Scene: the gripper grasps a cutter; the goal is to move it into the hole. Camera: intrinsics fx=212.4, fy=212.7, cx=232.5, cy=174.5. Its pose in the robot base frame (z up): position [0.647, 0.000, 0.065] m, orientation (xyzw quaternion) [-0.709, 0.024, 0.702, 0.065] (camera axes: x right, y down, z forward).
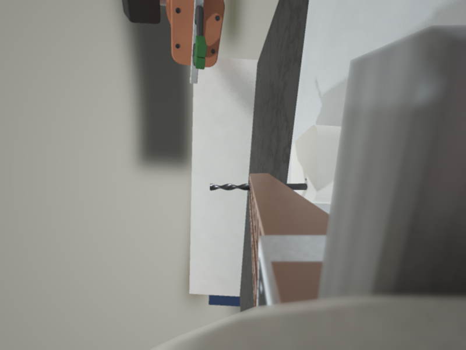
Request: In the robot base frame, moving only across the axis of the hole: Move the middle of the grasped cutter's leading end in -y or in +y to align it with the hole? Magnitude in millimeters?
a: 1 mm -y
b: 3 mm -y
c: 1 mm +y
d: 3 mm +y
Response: d

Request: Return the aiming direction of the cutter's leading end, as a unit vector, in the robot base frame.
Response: [0.03, 0.06, -1.00]

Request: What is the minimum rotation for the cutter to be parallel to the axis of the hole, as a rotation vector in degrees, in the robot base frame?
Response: [-3, 2, 0]

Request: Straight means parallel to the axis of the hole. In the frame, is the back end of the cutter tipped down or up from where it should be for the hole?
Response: down

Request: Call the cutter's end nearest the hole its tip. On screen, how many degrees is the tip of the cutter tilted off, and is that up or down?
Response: 4°, up

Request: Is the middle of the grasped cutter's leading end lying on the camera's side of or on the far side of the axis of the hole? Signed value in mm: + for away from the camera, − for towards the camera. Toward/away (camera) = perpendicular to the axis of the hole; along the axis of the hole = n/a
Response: -3

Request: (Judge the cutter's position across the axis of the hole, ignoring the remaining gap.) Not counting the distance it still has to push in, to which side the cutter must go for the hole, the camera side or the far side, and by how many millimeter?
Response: To the far side, 3 mm.

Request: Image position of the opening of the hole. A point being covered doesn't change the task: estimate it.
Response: (305, 182)

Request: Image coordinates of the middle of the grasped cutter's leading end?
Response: (306, 186)

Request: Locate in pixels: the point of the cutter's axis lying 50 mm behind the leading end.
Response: (218, 187)

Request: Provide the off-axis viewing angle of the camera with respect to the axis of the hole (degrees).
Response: 71°

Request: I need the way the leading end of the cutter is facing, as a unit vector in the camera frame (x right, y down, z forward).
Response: [1.00, -0.01, -0.01]

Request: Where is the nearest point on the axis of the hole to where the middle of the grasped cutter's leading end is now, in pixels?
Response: (305, 182)

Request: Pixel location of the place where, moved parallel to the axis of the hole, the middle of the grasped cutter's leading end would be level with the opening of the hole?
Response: (306, 186)

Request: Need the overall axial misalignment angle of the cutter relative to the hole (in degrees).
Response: 4°
